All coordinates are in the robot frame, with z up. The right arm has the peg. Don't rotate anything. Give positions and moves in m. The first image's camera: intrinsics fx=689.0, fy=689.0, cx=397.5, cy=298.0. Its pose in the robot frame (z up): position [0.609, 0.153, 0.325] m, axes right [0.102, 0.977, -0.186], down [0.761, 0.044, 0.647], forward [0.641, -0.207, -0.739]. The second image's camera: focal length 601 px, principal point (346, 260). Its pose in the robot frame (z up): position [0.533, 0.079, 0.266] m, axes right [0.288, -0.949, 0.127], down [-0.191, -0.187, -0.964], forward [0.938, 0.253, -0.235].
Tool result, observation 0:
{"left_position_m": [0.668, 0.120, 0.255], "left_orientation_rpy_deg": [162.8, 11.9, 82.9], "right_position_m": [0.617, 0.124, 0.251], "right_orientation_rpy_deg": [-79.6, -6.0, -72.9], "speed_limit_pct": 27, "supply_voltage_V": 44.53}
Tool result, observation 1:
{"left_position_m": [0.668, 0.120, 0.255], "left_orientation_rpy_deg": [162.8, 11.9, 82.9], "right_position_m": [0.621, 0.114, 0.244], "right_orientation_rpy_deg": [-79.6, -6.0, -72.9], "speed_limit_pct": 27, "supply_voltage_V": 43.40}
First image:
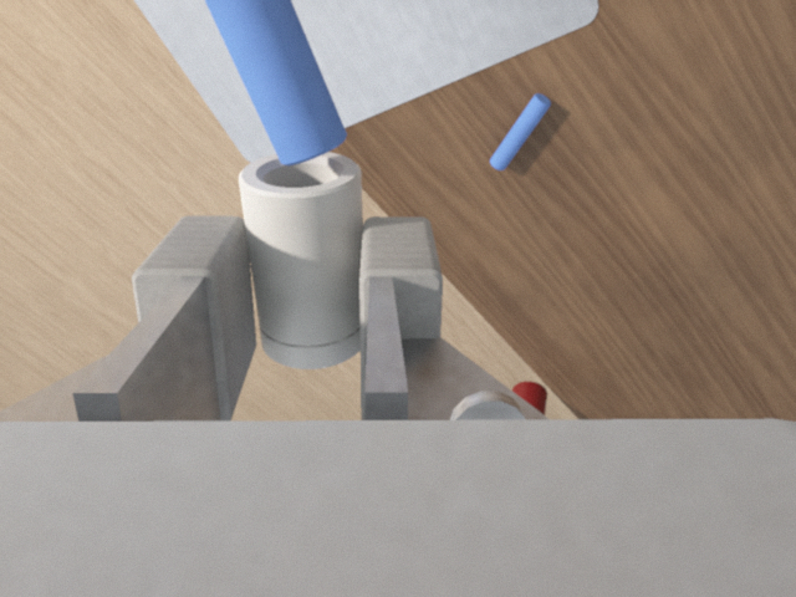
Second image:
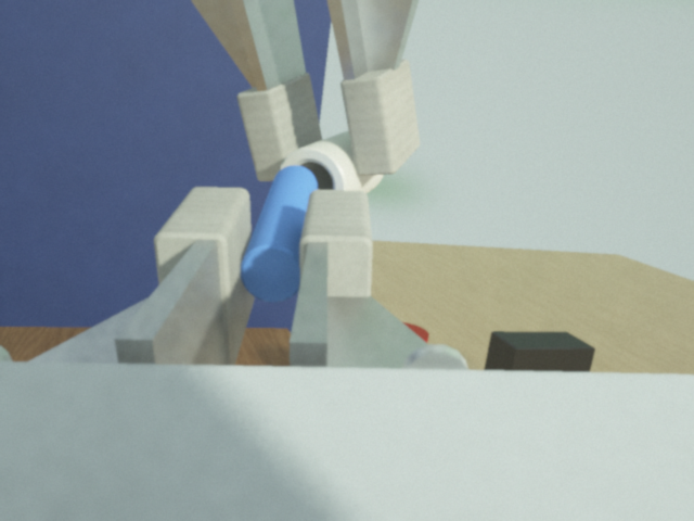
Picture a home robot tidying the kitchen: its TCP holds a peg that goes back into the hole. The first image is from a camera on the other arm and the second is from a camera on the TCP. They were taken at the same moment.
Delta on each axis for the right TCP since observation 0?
[0.004, -0.010, -0.007]
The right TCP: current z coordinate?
0.244 m
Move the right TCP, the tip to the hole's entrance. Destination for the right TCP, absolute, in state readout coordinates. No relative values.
[0.624, 0.112, 0.244]
